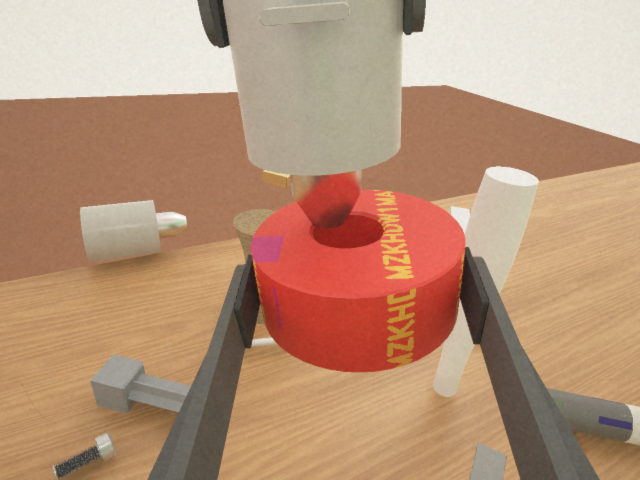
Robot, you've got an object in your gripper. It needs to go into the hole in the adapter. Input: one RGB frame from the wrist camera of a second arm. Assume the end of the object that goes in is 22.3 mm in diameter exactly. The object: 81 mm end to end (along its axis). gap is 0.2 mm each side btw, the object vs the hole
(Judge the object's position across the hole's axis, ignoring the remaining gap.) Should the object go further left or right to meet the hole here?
right

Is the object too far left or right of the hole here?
left

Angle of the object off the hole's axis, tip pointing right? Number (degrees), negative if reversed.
0

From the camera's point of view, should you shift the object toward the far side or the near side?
The near side

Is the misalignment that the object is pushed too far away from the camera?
Yes

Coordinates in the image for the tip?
(328, 220)

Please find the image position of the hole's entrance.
(347, 228)

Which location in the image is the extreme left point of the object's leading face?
(311, 221)

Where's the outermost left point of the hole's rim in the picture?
(312, 230)

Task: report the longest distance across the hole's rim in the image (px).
71 px

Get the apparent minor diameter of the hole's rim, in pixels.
34 px

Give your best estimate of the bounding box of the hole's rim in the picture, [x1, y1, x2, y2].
[312, 212, 383, 246]

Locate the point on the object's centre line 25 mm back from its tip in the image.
(323, 146)

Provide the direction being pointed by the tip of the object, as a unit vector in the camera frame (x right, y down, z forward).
[0.07, 0.86, 0.50]

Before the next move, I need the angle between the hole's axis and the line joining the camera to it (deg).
61 degrees

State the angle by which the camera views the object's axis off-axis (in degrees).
63 degrees

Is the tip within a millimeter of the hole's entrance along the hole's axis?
yes

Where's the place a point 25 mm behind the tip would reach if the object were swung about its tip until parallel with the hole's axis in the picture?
(323, 146)
